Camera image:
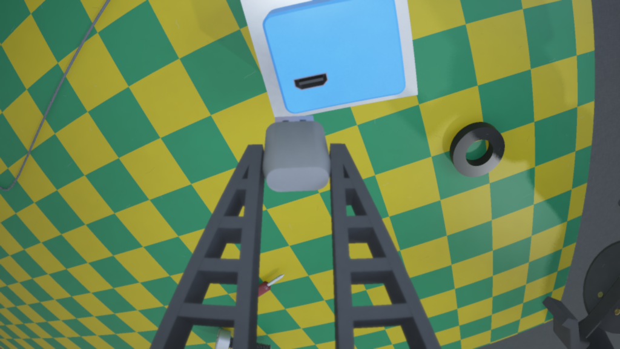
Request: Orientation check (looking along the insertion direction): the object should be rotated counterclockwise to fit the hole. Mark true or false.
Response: True
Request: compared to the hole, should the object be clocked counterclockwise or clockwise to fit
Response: counterclockwise
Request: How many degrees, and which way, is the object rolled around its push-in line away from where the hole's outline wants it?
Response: 12° clockwise.
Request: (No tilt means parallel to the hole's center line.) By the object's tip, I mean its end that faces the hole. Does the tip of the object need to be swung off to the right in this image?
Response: Yes.
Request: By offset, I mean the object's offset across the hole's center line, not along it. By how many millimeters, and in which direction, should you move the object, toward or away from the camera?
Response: 3.0 mm toward the camera
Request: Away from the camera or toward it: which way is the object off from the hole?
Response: away
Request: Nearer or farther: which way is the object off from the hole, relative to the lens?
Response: Farther
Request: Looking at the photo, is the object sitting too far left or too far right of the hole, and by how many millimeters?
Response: Too far left, 6.5 mm
